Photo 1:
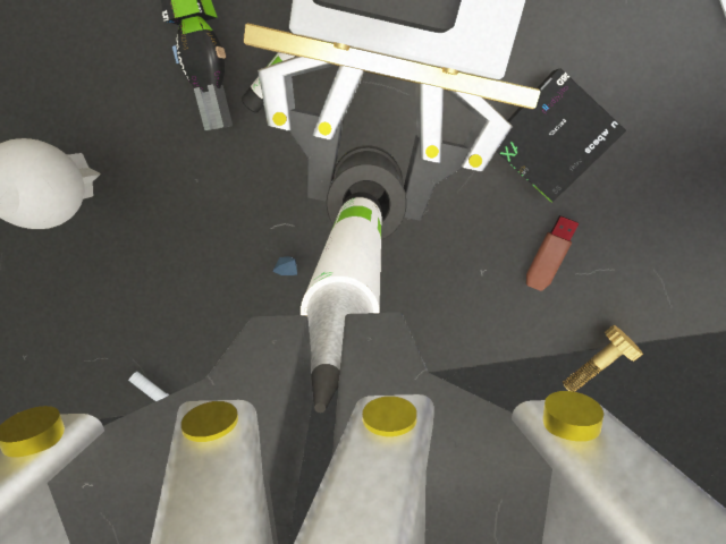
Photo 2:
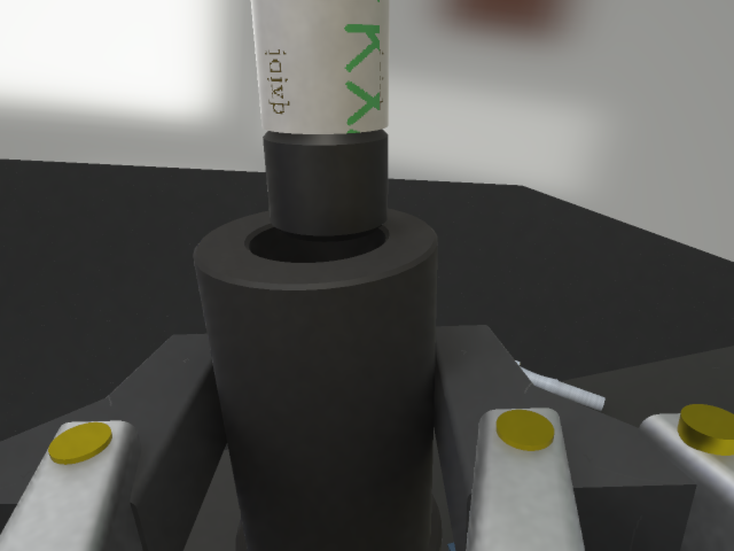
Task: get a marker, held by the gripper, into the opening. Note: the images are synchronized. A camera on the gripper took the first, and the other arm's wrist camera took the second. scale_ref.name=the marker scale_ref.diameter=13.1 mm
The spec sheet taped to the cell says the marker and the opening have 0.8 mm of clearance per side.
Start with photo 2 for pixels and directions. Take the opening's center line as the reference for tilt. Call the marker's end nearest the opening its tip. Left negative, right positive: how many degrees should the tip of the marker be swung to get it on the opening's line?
2°

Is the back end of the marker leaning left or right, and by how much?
Right, 2°

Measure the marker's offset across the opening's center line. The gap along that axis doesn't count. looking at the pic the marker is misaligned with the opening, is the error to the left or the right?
to the right

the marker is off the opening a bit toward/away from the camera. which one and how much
away, 2.4 mm

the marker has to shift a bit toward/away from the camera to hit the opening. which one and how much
toward, 2.4 mm

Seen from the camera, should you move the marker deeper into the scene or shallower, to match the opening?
Shallower
